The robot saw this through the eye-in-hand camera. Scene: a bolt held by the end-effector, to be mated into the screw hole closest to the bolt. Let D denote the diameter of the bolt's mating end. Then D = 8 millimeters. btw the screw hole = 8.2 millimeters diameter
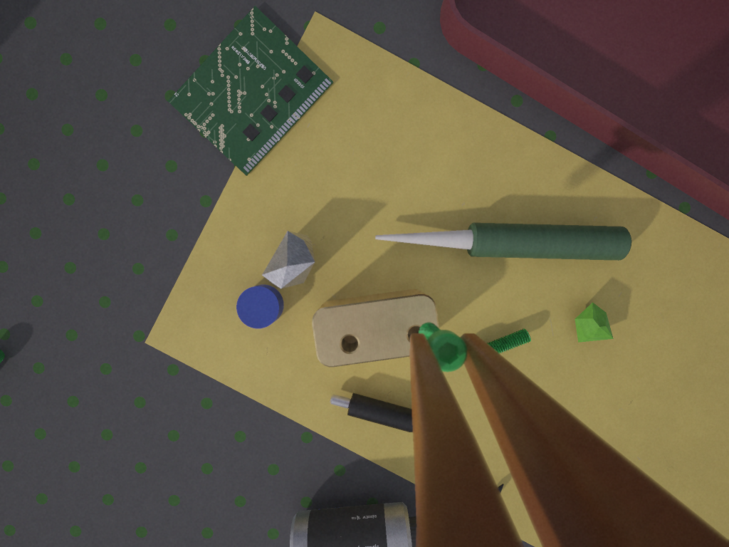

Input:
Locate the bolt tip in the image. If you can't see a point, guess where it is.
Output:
x=428, y=331

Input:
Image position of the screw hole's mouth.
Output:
x=416, y=334

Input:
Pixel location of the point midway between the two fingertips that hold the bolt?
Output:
x=441, y=343

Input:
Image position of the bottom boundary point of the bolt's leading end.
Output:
x=428, y=340

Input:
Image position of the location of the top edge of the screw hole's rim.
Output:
x=416, y=326

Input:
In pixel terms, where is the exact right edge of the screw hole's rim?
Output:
x=424, y=334

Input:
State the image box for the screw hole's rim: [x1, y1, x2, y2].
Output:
[407, 326, 424, 343]

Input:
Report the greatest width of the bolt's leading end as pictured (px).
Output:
19

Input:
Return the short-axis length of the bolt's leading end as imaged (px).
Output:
19

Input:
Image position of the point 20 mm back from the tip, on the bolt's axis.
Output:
x=438, y=342

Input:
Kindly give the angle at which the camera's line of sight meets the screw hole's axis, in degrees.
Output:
14

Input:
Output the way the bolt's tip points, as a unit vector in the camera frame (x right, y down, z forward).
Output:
[-0.02, -0.04, 1.00]

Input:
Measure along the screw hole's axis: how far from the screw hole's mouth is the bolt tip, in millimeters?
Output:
Unclear from nearly end-on: probably 23 to 44 mm. A side view would settle it.

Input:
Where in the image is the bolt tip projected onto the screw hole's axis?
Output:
x=426, y=349

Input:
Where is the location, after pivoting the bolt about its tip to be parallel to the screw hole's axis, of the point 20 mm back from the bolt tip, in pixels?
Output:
x=437, y=342

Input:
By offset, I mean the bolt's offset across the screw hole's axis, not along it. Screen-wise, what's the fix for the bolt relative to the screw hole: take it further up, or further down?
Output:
Take it further down on the screen.

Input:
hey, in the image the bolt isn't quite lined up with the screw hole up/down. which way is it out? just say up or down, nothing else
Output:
up
